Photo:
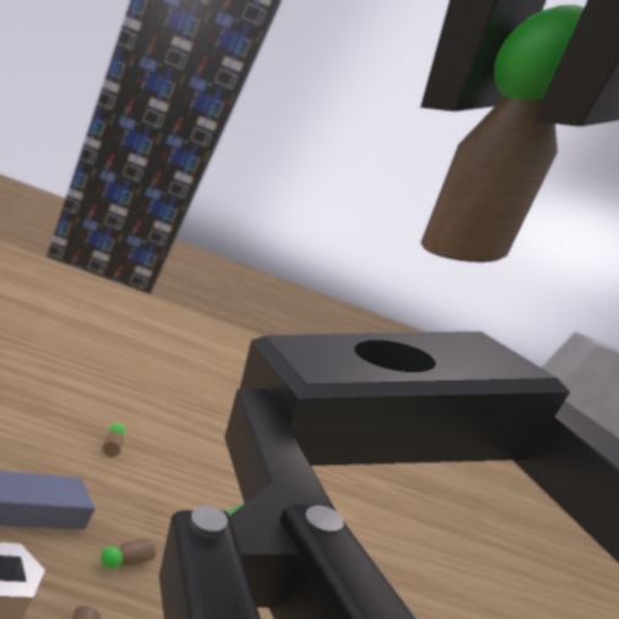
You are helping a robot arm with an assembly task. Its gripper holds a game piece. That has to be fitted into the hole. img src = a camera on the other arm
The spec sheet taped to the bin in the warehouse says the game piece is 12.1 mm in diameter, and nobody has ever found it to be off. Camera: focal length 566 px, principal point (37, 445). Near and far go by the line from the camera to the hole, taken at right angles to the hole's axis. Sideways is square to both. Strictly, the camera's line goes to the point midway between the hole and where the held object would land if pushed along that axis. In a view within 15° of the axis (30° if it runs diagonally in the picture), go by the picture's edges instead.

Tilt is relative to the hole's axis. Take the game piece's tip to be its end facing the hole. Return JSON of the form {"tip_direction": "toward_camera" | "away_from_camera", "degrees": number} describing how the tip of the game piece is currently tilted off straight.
{"tip_direction": "away_from_camera", "degrees": 2}
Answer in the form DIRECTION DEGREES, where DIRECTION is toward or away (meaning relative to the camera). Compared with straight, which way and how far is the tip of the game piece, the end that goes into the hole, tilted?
away 2
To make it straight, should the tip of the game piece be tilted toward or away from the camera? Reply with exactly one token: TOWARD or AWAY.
TOWARD
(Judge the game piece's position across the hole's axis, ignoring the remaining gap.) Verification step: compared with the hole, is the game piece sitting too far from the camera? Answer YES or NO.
YES
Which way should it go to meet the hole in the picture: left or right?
Left
